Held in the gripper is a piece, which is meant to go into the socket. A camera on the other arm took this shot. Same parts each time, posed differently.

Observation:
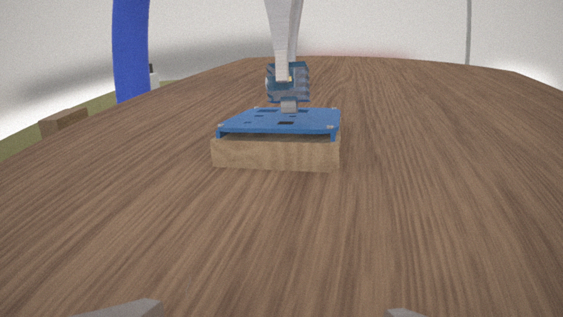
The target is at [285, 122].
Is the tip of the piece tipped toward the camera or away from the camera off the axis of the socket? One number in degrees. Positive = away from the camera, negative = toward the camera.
-12
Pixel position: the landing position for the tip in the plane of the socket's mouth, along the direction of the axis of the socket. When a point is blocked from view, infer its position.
[290, 122]

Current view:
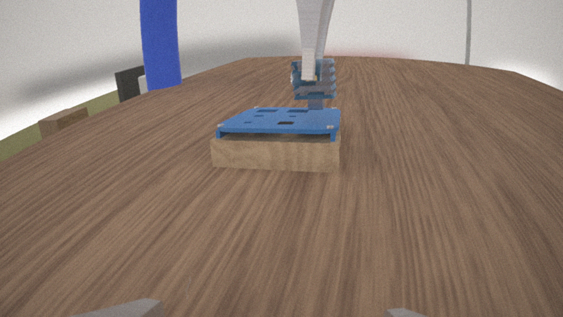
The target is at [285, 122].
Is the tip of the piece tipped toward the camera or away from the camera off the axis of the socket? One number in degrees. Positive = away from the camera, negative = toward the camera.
3
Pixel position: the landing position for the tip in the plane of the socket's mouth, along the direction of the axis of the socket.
[316, 120]

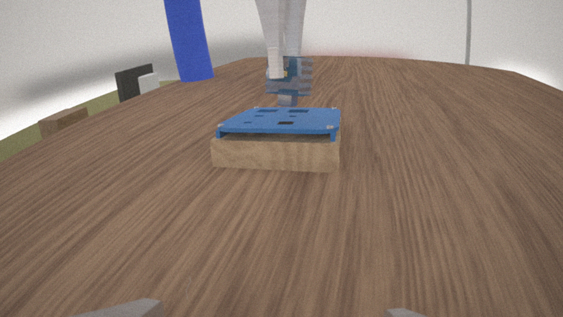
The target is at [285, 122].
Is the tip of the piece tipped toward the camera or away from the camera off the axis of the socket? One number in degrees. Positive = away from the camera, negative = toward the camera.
0
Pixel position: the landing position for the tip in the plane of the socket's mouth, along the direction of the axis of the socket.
[287, 120]

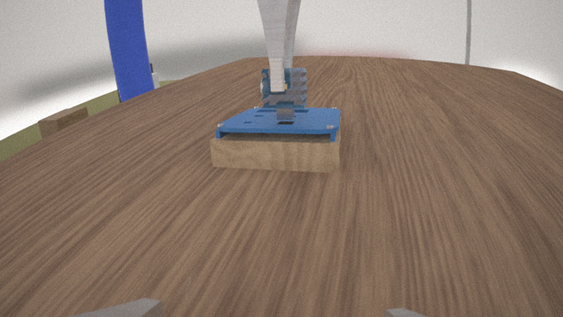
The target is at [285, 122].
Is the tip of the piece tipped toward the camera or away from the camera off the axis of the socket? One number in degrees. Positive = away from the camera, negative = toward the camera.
0
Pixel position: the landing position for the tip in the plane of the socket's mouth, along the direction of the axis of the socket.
[285, 122]
